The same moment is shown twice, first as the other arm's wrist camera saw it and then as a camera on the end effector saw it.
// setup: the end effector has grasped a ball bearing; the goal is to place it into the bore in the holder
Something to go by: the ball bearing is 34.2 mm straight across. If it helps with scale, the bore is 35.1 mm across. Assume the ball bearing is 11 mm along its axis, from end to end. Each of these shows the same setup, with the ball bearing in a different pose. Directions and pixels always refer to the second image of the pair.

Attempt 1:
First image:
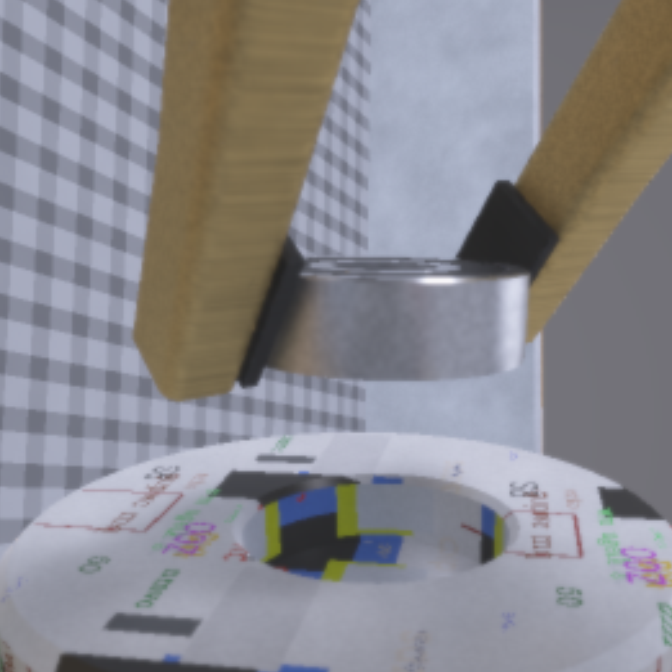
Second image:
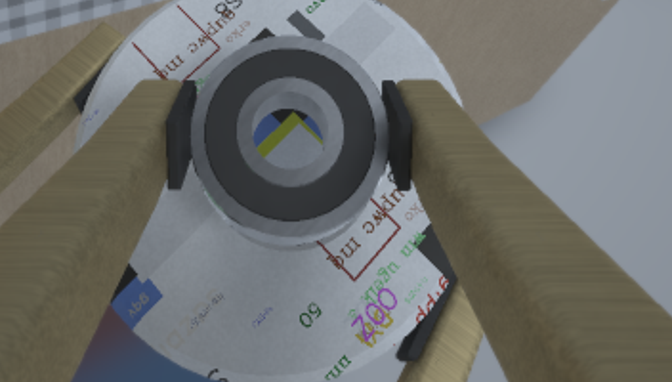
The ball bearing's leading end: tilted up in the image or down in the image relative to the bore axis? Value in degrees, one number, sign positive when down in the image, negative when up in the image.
0

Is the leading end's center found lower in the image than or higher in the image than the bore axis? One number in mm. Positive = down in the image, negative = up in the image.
2.5

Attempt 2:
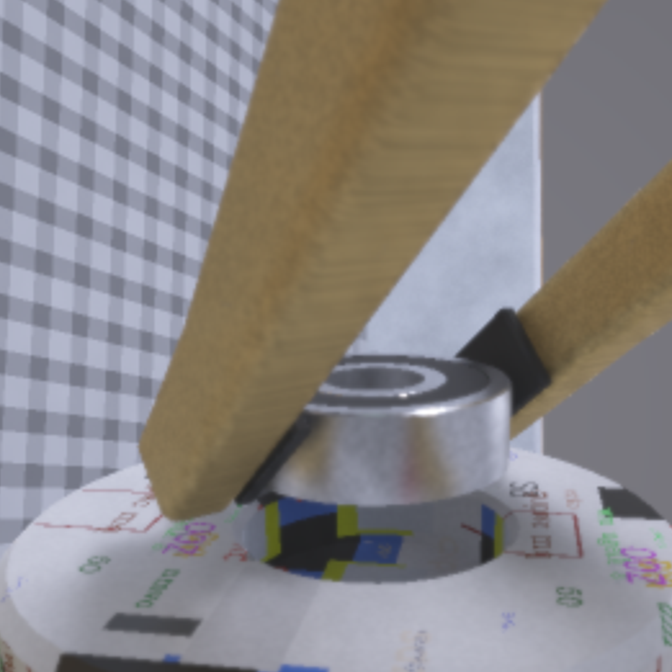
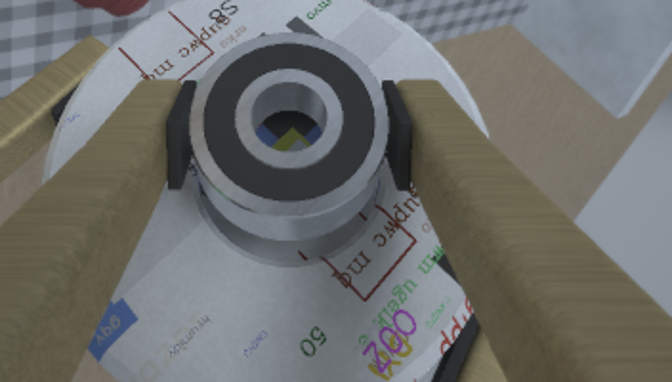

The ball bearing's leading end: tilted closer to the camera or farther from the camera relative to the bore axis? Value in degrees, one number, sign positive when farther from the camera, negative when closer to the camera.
0

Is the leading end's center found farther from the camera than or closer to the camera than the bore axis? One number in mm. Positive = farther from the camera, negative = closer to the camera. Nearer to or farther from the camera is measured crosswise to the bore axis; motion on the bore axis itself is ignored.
0.0
